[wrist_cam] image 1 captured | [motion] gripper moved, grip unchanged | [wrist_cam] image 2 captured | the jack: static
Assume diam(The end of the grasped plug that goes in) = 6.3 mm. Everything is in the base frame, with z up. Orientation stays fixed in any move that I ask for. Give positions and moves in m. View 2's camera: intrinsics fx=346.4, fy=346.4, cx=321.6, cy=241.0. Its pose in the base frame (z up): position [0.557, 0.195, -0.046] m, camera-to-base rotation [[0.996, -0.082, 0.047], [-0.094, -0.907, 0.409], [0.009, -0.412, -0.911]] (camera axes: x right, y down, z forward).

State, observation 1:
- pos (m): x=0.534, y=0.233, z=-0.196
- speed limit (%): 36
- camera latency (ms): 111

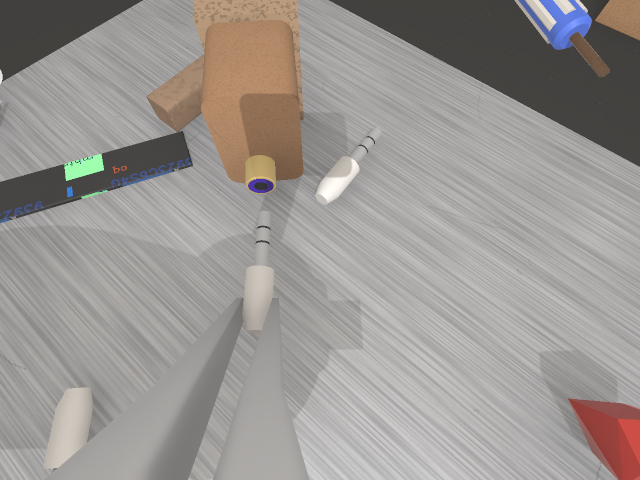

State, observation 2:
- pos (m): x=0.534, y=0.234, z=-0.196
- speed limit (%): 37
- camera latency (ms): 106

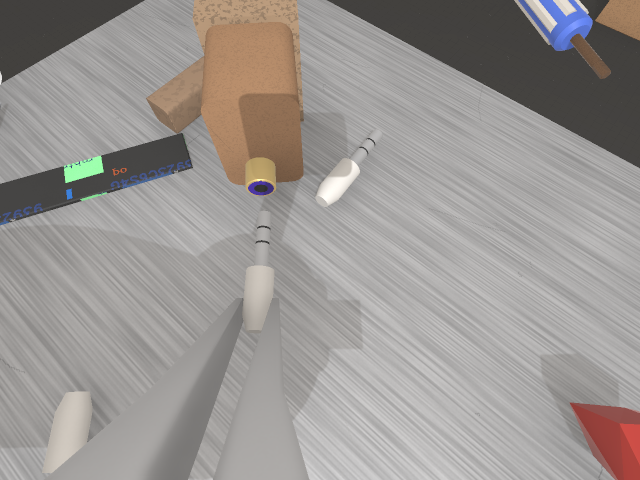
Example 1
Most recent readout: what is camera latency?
106 ms
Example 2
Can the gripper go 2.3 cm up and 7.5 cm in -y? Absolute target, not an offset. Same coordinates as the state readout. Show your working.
Now at x=0.534, y=0.234, z=-0.196
Move by x=0.000, y=-0.075, z=0.023
x: 0.534 + 0.000 = 0.534
y: 0.234 - 0.075 = 0.159
z: -0.196 + 0.023 = -0.173
Answer: x=0.534, y=0.159, z=-0.173
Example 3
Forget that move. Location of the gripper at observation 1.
x=0.534, y=0.233, z=-0.196
